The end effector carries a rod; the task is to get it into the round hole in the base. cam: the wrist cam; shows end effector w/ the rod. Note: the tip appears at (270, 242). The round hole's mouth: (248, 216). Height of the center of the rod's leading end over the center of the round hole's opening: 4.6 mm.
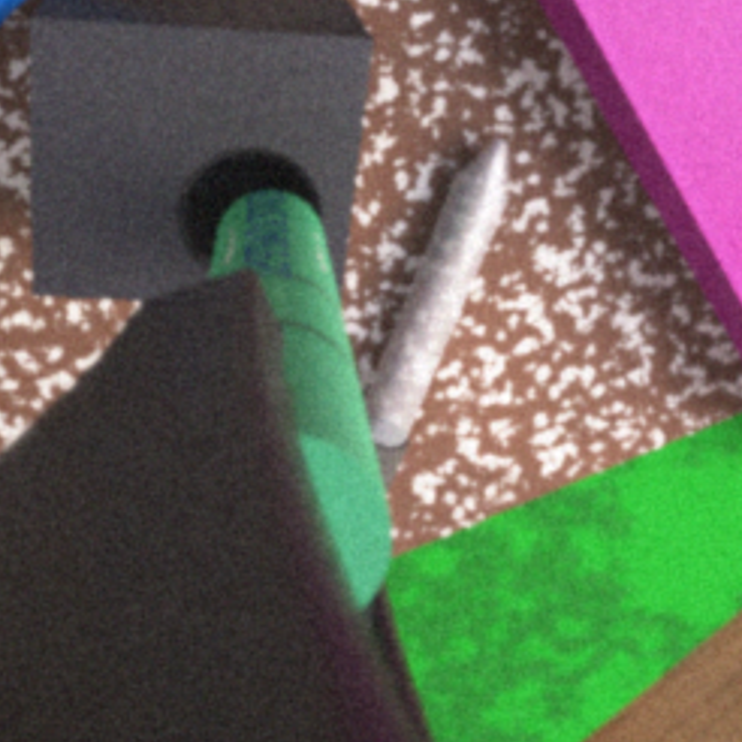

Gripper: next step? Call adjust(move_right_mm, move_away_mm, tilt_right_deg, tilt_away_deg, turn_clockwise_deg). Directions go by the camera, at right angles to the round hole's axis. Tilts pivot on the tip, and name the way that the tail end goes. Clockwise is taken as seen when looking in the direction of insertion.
adjust(-3.1, -3.5, 2, 10, 0)
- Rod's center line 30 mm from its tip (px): (271, 291)
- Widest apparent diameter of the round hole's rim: 128 px
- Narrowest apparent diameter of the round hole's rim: 117 px
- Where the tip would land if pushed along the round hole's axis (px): (268, 232)
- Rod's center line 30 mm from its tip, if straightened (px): (283, 325)
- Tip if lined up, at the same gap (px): (249, 226)
